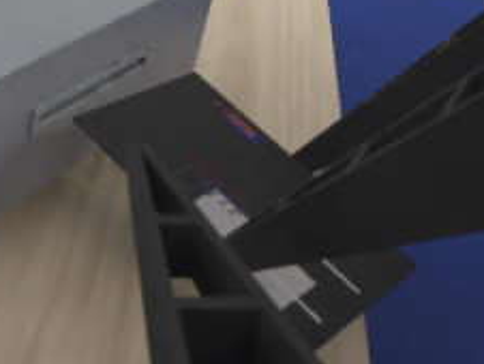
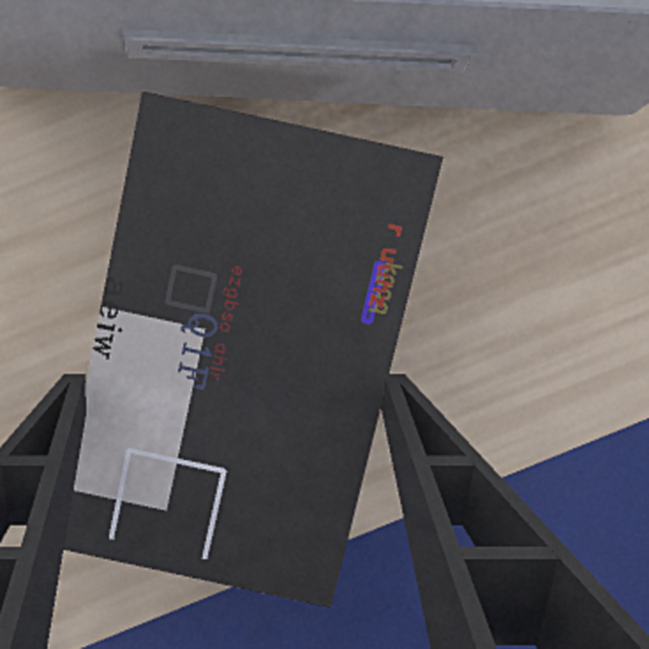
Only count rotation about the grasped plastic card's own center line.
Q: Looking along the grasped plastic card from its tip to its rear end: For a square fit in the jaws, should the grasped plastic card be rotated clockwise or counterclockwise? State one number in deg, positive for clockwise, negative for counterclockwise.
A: -2
